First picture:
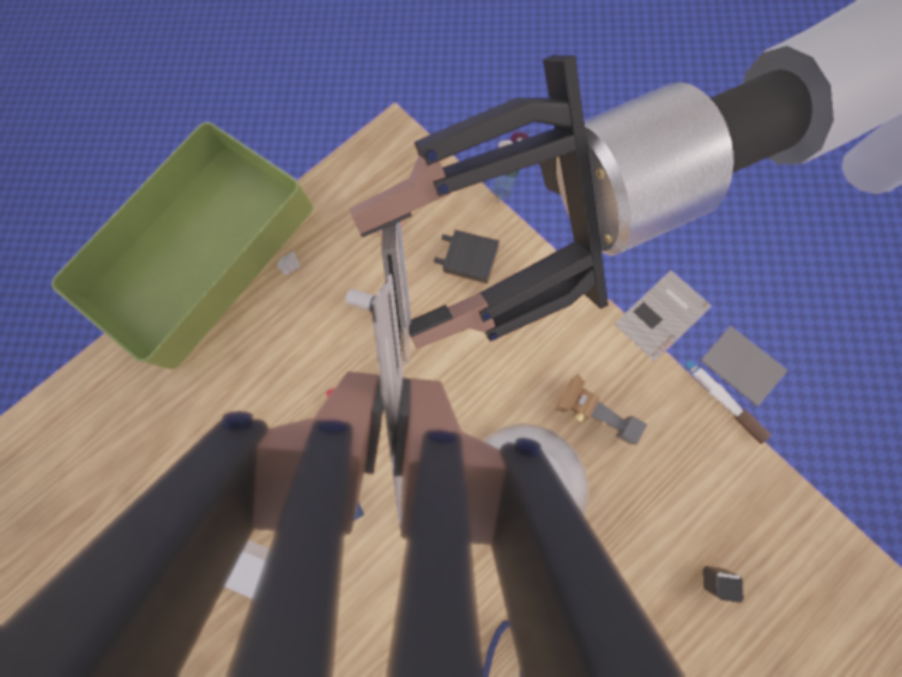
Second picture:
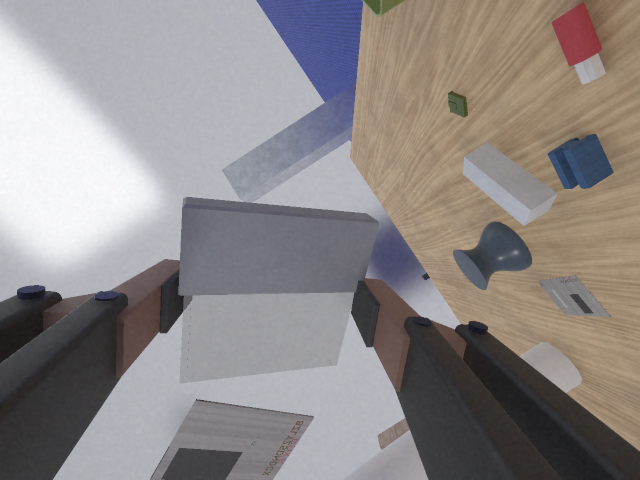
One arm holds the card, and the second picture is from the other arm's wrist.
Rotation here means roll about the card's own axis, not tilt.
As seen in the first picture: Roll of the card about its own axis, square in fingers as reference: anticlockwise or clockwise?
anticlockwise
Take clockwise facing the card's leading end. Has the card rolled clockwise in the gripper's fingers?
yes
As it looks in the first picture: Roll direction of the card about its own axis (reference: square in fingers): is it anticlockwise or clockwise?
anticlockwise
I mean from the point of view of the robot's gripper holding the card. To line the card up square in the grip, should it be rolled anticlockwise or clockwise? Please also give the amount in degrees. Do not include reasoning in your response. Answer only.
13° clockwise
